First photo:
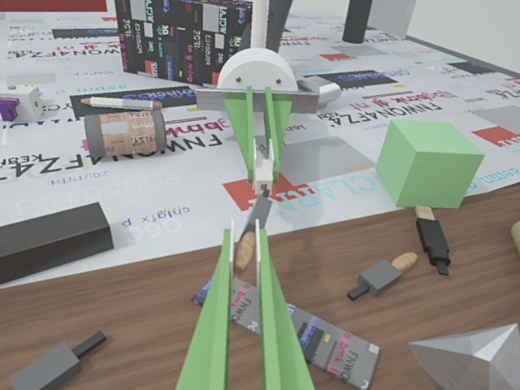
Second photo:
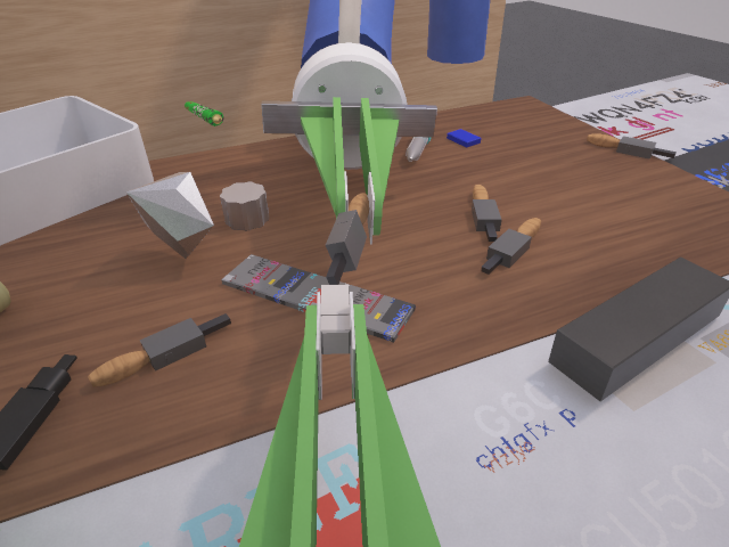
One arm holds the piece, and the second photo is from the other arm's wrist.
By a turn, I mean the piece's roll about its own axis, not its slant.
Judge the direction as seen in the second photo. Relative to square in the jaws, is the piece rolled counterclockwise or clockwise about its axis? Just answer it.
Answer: counterclockwise
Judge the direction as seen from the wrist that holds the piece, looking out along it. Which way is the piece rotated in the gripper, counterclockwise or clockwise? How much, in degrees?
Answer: 21.7° clockwise
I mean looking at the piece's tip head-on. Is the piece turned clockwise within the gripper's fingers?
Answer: no
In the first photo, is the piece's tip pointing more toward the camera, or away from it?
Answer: away
